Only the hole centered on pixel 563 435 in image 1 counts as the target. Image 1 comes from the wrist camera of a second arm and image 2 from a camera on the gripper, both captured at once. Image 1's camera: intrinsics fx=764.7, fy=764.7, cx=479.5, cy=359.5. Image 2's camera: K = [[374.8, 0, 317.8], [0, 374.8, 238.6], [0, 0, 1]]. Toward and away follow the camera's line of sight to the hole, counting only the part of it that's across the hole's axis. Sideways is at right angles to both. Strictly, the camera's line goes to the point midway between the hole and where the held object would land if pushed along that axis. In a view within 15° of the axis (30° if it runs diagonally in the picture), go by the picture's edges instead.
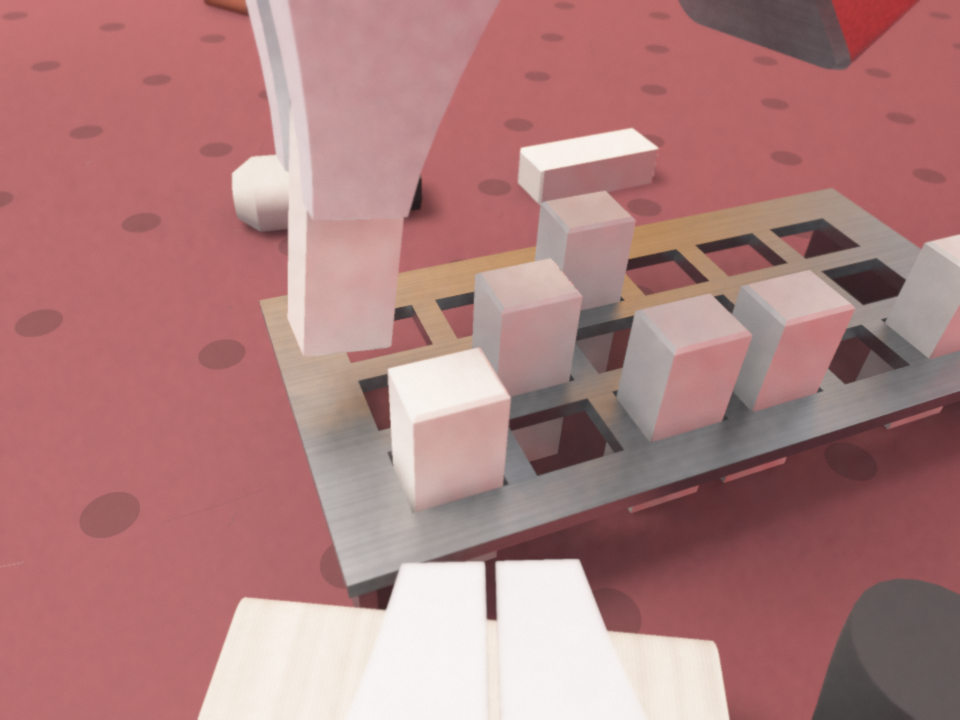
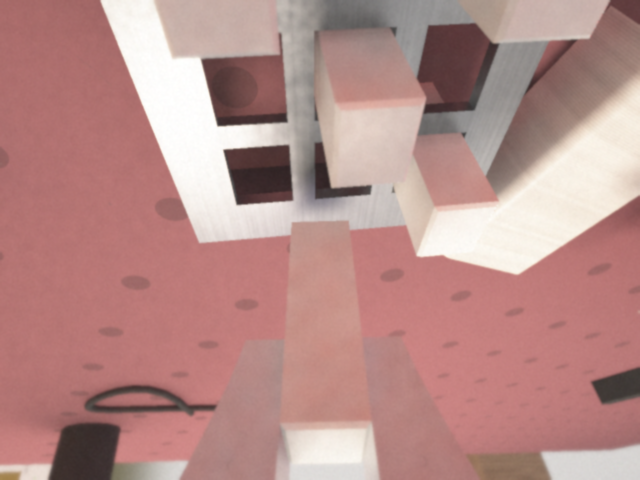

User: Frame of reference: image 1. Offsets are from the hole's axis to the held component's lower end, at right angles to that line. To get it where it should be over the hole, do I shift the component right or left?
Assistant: right
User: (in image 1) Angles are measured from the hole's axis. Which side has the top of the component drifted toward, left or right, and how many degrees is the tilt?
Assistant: Right, 6.3°
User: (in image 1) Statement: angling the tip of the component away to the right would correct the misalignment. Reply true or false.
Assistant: true
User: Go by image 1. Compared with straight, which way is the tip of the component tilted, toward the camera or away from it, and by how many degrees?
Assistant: Toward the camera, 8.4°
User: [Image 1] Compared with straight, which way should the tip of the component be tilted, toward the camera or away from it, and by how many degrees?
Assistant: Away from the camera, 8.4°
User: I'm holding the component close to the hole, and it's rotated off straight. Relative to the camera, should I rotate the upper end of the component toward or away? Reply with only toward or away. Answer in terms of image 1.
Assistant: toward
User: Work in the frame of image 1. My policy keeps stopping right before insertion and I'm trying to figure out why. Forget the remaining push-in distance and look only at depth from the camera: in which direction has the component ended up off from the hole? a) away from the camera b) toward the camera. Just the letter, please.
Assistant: a
